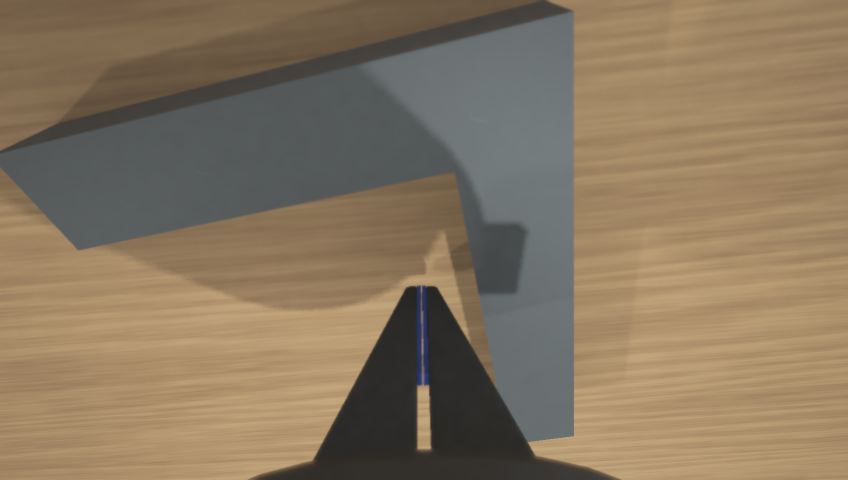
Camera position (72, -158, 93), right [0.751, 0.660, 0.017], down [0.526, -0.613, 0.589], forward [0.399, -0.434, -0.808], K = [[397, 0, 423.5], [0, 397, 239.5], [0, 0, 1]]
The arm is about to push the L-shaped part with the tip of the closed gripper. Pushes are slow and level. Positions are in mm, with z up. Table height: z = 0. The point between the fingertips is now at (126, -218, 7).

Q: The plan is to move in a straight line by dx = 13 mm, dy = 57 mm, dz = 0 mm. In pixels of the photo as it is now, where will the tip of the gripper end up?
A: (611, 186)

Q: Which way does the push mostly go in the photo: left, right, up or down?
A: right

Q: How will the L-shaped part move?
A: It slides, and turns counterclockwise by about 25° (seen from above).
